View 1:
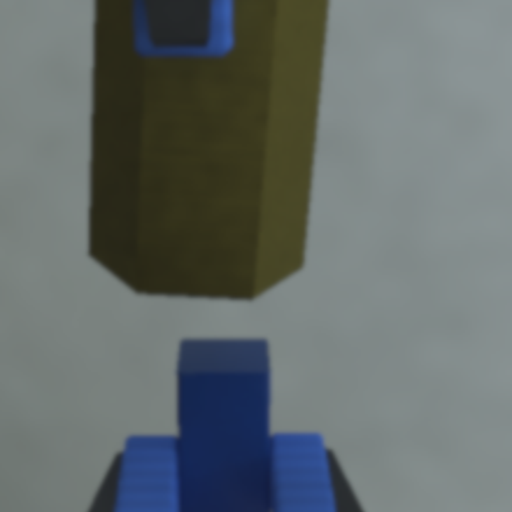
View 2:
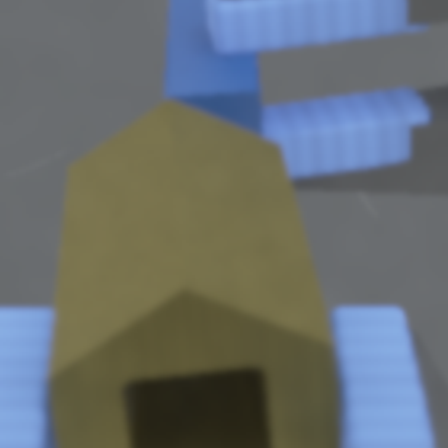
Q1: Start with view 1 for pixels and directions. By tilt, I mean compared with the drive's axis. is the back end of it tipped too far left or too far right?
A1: right
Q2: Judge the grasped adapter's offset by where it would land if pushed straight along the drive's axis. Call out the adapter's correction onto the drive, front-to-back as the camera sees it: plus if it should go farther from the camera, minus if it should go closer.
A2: -4 mm
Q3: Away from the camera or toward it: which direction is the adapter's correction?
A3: Toward the camera.
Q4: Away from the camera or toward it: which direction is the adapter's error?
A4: Away from the camera.
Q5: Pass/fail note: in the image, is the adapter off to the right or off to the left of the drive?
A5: Off to the left
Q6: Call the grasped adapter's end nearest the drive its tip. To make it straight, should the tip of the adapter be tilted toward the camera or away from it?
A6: The tip should be tilted 3° toward the camera.
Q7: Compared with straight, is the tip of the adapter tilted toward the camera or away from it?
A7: The tip is tilted 3° away from the camera.
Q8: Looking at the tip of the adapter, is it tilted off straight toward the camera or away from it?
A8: Away
